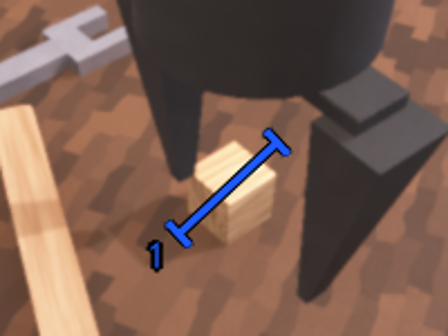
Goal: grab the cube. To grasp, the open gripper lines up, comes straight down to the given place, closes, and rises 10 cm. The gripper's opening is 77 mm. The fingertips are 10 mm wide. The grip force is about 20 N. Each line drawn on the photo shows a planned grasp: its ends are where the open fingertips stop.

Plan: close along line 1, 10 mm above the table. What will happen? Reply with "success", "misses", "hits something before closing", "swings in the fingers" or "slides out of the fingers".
success
